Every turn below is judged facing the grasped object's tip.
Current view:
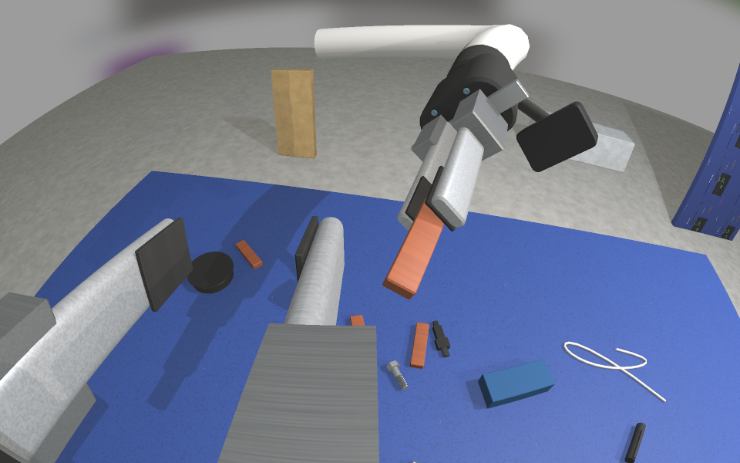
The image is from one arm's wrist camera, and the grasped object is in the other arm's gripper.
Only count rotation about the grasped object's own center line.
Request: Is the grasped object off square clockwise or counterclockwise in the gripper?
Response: counterclockwise

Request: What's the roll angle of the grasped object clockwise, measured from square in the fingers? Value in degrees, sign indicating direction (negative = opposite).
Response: -25.5
